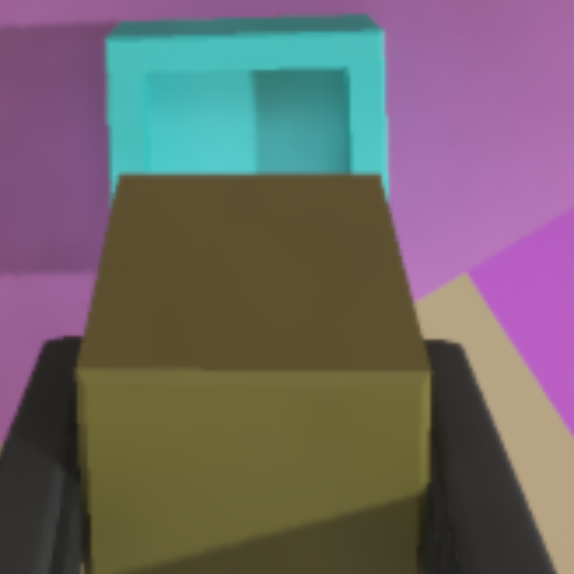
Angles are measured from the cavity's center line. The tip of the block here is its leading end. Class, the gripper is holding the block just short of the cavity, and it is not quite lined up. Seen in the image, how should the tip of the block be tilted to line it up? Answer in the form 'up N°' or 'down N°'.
down 12.4°

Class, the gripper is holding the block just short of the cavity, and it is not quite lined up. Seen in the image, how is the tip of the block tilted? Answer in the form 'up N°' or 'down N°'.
up 12.4°

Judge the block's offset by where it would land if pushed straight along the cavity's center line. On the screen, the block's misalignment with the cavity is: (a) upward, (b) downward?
(b) downward
